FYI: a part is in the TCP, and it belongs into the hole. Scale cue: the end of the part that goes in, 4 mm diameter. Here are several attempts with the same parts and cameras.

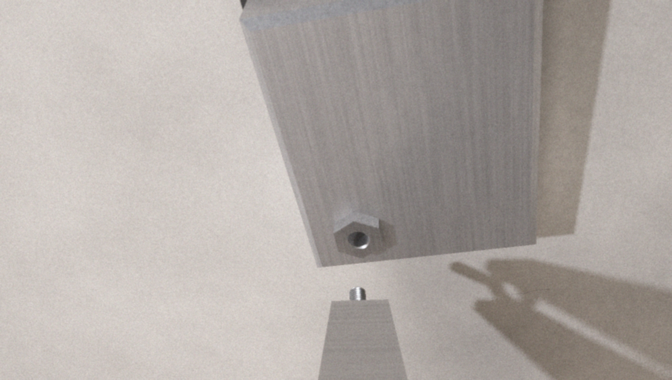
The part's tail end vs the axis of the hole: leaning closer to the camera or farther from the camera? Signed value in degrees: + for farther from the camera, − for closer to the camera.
-4
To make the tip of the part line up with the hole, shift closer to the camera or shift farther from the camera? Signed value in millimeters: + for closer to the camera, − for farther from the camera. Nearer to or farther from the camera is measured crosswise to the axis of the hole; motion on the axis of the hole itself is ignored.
10
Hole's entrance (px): (358, 240)
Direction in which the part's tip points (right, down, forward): [-0.01, -0.56, 0.83]
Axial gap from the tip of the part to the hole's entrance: 7 mm

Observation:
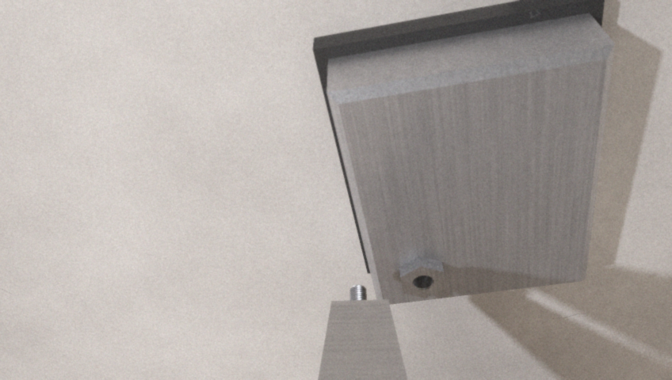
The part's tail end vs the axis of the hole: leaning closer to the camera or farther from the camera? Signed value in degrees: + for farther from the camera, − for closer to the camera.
-3
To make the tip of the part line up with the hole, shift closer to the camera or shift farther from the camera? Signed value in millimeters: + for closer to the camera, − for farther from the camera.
-7
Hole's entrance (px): (423, 282)
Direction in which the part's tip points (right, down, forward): [0.00, -0.60, 0.80]
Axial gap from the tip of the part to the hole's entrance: 7 mm

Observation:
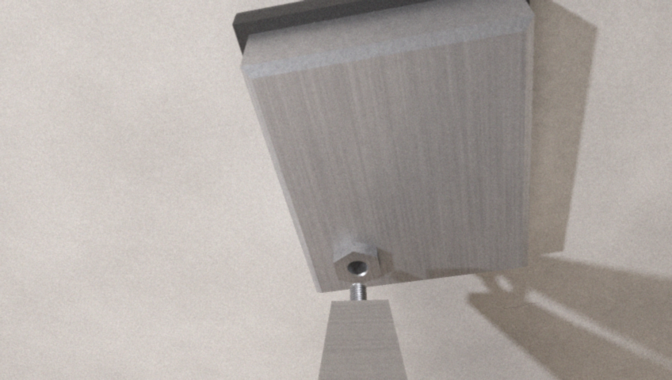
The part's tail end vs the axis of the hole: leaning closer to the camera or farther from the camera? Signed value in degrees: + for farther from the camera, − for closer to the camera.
0
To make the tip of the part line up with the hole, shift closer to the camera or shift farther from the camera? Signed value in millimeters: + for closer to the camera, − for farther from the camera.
0
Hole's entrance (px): (357, 268)
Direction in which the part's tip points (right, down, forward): [0.00, -0.64, 0.77]
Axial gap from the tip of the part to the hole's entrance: 6 mm
